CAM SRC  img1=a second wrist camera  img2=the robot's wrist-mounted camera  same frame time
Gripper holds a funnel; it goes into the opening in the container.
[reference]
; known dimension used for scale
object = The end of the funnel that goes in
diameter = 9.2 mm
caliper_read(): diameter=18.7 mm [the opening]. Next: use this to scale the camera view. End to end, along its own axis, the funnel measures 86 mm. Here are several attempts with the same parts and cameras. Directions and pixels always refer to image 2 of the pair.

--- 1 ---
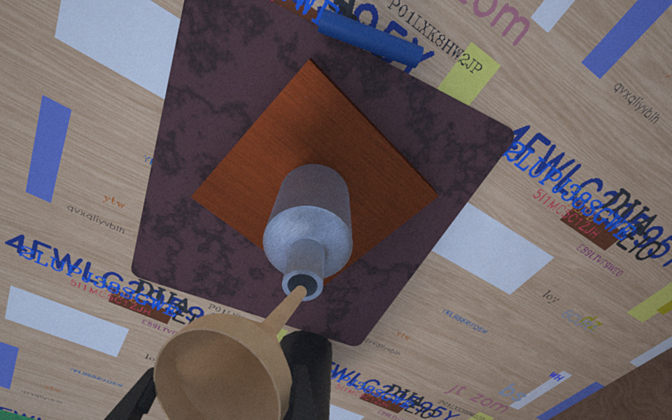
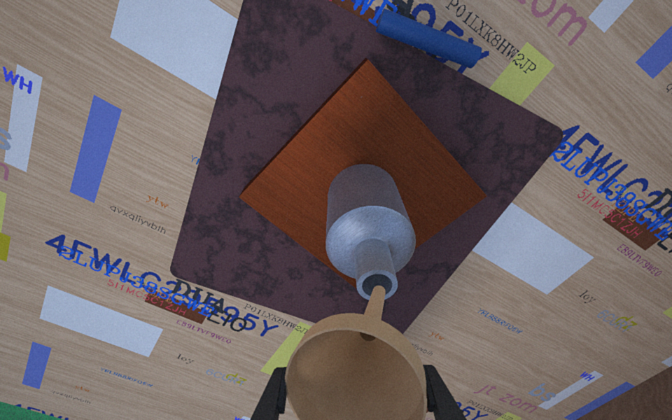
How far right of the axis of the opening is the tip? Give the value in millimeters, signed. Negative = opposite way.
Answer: 0.6
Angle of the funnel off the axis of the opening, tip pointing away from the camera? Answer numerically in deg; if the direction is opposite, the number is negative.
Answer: 21.2
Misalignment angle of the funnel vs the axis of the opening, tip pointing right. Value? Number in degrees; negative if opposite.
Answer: 9.9
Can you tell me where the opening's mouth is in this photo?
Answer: (377, 285)

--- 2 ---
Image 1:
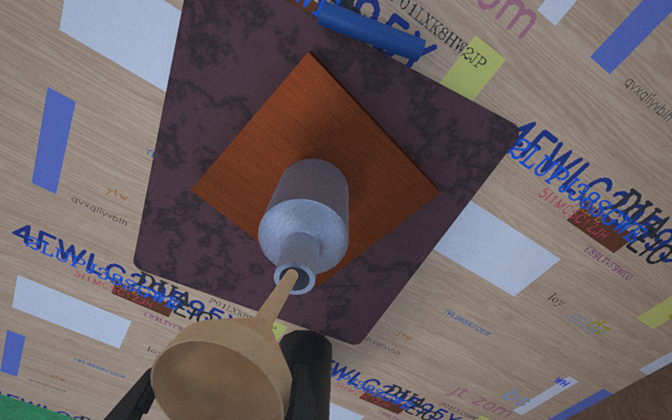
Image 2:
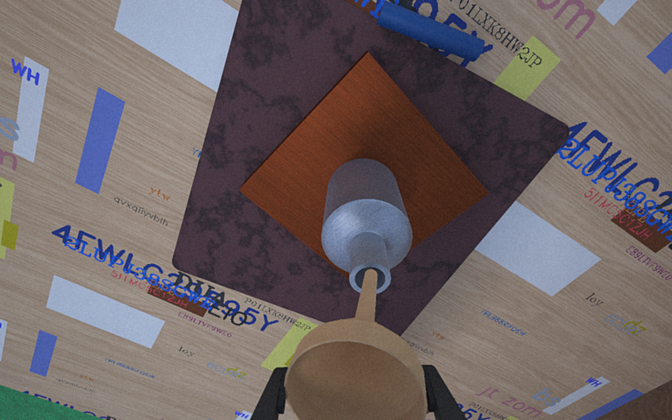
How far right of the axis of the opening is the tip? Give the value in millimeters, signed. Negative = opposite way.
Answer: 0.9
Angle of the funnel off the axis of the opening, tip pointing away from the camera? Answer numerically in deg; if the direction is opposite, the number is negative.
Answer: 11.9
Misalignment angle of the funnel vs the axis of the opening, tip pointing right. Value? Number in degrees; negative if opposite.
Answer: 6.7
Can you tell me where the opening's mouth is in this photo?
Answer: (370, 279)
